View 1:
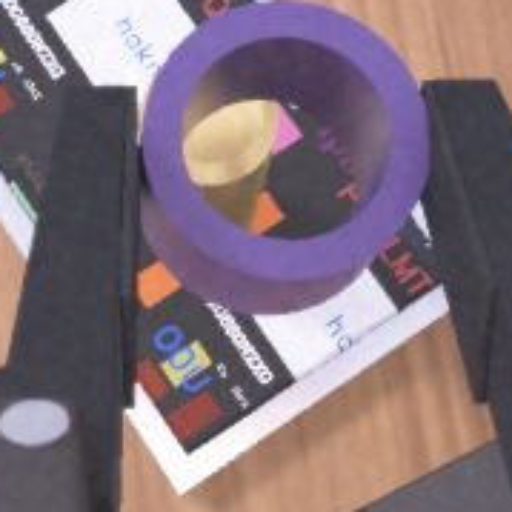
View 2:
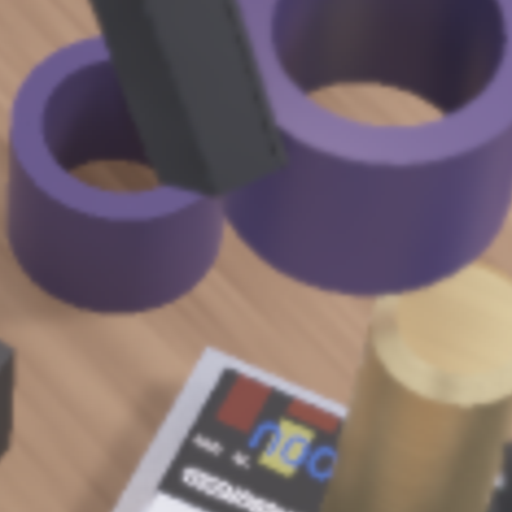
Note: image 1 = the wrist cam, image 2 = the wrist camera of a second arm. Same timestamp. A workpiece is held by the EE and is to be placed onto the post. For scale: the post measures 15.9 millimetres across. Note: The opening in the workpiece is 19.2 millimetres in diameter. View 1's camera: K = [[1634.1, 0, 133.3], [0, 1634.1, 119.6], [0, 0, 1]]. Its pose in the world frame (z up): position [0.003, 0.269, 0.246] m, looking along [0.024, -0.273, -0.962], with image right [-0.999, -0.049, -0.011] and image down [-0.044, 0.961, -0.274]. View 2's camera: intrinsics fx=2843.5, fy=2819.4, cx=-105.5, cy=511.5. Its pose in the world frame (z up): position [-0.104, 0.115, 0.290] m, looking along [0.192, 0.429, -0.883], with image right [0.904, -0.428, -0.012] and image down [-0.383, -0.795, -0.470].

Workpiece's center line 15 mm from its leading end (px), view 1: (279, 152)
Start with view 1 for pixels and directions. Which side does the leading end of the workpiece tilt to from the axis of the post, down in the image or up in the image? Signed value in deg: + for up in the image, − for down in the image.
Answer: 0
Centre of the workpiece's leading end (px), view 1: (263, 189)
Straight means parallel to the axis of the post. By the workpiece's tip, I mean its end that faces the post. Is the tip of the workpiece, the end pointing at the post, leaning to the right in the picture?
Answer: No
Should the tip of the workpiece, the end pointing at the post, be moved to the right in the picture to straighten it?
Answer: Yes
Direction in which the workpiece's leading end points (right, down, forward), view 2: [0.05, 0.45, 0.89]
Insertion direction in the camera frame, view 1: [0.01, 0.27, 0.96]
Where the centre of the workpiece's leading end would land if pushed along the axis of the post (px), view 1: (256, 214)
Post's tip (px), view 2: (462, 318)
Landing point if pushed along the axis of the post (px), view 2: (345, 245)
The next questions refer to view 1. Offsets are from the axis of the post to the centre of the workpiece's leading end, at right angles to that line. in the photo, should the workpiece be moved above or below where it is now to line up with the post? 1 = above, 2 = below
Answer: 1
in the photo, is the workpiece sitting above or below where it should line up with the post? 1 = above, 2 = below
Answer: 2
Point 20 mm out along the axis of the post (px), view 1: (216, 56)
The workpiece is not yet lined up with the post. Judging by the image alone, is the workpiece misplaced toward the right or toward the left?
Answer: Toward the right
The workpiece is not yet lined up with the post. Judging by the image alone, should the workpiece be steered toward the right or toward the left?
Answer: Toward the left
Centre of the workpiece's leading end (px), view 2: (362, 171)
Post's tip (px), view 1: (209, 112)
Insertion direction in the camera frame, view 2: [0.01, 0.47, 0.88]
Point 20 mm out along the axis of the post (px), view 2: (500, 194)
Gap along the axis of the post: 11.9 mm
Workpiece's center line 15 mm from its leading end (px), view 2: (380, 71)
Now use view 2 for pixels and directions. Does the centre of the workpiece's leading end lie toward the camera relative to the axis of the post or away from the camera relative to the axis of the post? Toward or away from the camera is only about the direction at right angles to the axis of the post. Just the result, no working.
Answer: Away
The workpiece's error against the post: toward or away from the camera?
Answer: Away
